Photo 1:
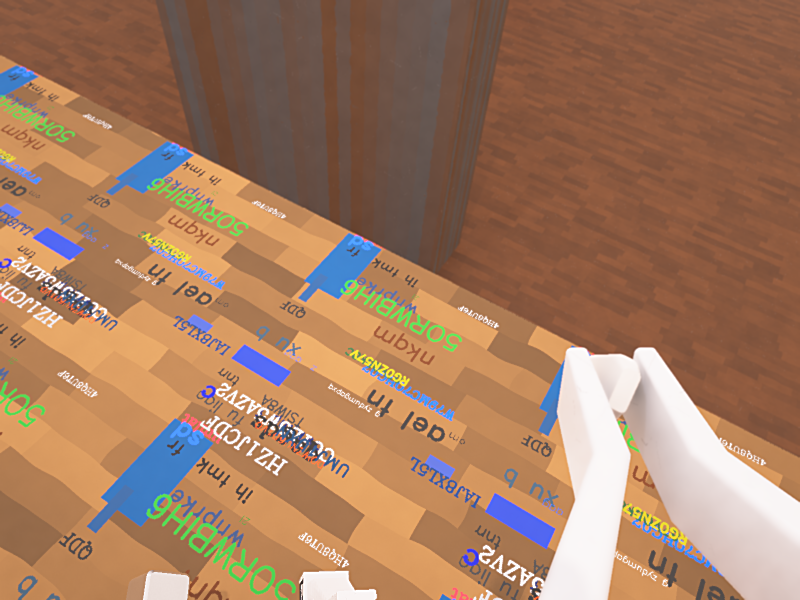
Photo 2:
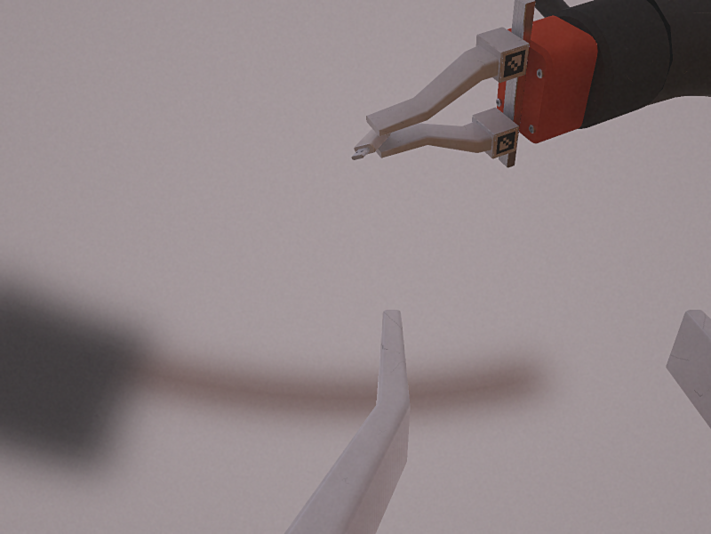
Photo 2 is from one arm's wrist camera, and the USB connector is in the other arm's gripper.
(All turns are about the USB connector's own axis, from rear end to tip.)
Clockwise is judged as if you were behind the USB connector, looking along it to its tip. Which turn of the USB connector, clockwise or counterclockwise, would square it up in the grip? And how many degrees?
Counterclockwise, 26.6 degrees
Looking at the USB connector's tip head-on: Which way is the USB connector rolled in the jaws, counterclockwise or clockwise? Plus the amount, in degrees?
Counterclockwise, 26.6 degrees
